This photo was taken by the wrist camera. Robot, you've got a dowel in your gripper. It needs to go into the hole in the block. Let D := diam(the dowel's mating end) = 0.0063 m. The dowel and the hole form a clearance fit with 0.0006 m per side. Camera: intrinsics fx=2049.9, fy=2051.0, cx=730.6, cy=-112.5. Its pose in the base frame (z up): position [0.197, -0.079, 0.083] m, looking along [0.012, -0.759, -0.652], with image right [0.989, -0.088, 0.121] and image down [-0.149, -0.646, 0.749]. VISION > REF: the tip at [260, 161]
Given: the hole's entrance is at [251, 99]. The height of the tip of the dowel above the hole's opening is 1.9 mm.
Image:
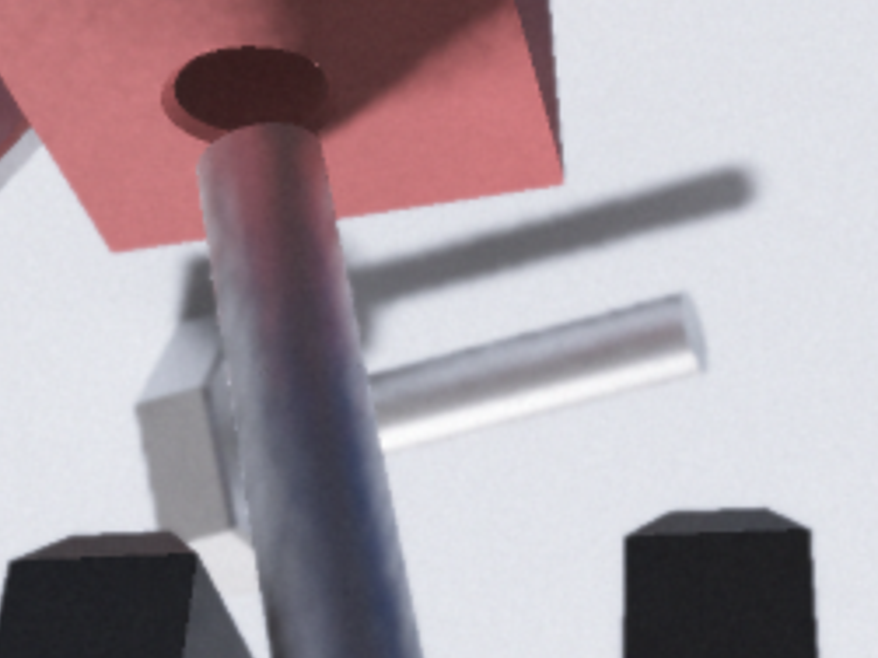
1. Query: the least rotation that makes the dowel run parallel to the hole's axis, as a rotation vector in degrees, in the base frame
[-1, -10, 0]
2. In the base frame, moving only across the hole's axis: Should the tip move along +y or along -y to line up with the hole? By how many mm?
+y, 2.8 mm
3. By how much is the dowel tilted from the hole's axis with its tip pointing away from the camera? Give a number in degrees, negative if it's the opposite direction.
+1.9
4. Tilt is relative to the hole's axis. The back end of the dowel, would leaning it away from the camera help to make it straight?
Yes
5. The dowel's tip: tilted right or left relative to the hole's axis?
Left
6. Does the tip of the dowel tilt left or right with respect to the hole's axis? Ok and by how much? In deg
Left, 9.5°
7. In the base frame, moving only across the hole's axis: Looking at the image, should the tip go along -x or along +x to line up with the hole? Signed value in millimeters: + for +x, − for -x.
+0.2
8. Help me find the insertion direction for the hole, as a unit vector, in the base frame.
[0.00, 0.00, -1.00]
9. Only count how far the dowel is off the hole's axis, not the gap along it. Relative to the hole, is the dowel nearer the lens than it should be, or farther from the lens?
Farther
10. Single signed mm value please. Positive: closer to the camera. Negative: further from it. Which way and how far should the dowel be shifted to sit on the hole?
2.8
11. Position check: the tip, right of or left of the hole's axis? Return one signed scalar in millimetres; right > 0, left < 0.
+0.6
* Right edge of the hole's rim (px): [327, 100]
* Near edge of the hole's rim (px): [252, 53]
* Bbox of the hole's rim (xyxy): [173, 53, 327, 141]
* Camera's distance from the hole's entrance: 10.7 cm
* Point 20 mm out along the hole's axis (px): [236, 469]
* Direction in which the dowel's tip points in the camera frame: [-0.29, -0.72, 0.63]
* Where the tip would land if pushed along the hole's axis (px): [261, 130]
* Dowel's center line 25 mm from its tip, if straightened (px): [243, 648]
